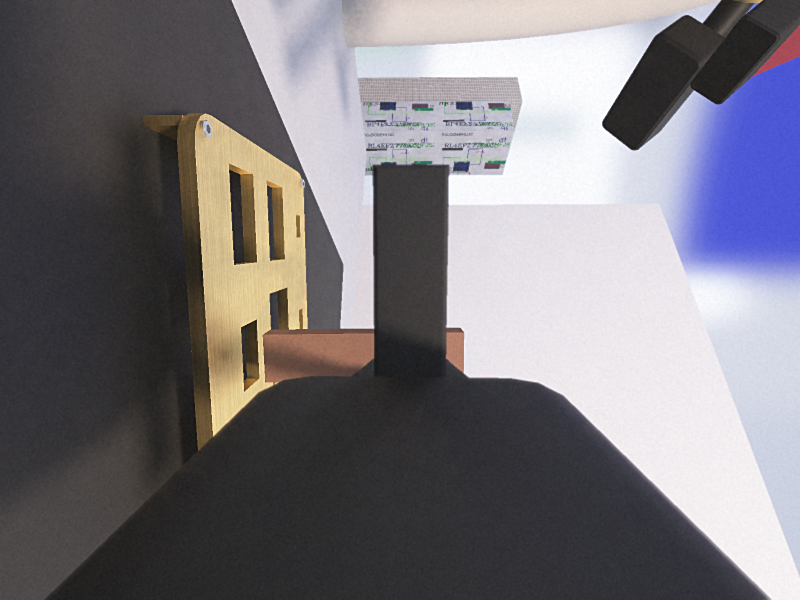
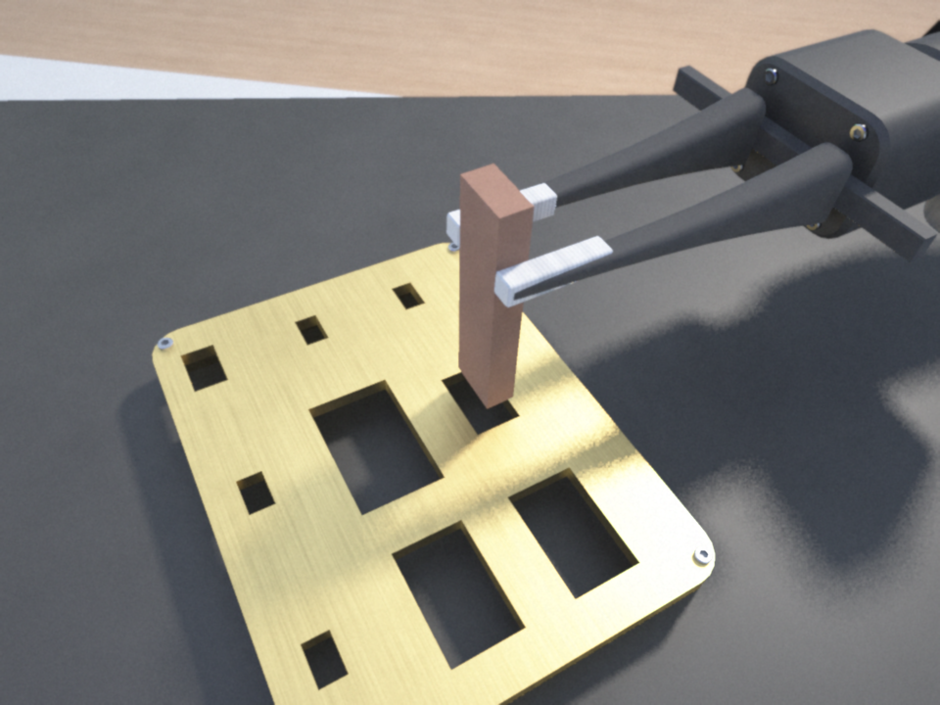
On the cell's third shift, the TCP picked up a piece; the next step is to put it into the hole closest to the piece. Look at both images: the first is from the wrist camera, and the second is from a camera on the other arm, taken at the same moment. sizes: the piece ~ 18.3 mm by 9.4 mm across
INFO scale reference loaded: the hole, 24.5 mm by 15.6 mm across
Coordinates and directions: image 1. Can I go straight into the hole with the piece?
Yes. It's lined up and straight, so push it straight in.
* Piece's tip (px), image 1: (267, 355)
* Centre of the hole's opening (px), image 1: (250, 354)
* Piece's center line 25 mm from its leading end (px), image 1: (333, 354)
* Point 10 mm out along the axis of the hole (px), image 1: (276, 354)
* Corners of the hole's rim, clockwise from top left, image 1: (240, 327), (256, 319), (259, 378), (244, 391)
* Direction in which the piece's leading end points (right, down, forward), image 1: [-1.00, 0.01, -0.01]
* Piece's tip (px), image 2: (485, 382)
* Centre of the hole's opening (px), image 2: (479, 397)
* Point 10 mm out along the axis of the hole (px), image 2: (481, 378)
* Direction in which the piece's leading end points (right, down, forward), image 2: [-0.02, 0.64, 0.77]
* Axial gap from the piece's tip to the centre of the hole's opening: 0.7 cm
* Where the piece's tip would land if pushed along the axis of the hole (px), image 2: (484, 396)
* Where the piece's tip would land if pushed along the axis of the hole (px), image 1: (249, 355)
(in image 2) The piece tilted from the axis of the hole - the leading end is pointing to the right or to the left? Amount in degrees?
1° right
